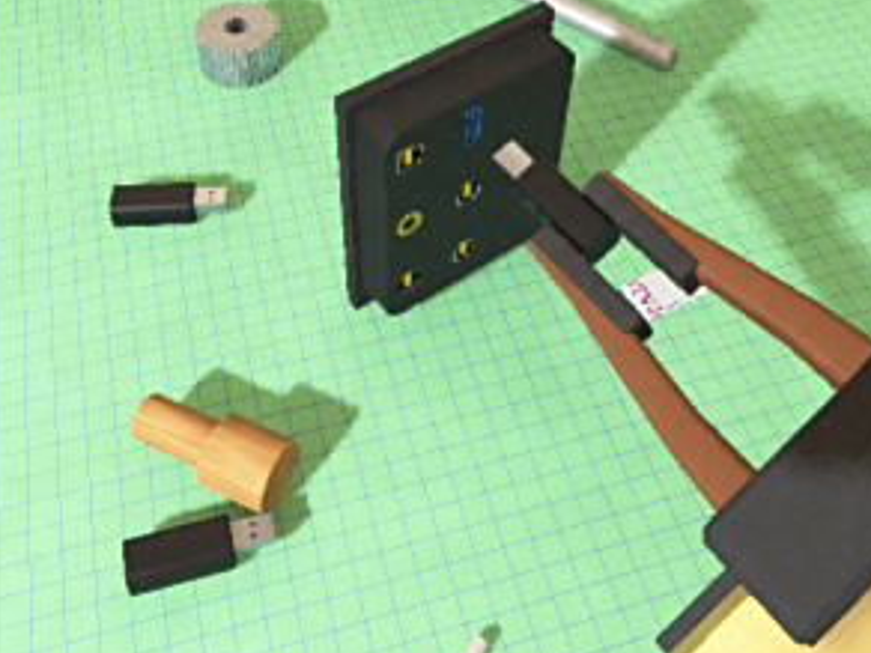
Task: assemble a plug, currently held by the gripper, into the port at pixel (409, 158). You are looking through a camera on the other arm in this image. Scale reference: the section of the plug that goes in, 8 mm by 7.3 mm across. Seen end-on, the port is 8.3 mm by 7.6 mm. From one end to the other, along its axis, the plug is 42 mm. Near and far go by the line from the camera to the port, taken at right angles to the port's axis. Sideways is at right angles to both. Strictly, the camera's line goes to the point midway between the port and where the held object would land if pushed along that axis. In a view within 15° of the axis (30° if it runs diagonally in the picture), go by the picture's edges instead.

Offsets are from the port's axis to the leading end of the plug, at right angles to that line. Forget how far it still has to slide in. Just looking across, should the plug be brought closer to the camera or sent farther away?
closer

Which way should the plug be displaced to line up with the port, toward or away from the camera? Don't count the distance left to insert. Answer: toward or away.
toward

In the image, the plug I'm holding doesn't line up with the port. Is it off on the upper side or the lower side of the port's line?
upper

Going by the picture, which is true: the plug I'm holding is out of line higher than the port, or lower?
higher

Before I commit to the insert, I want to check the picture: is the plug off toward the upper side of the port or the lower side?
It's off toward the upper side in the picture.
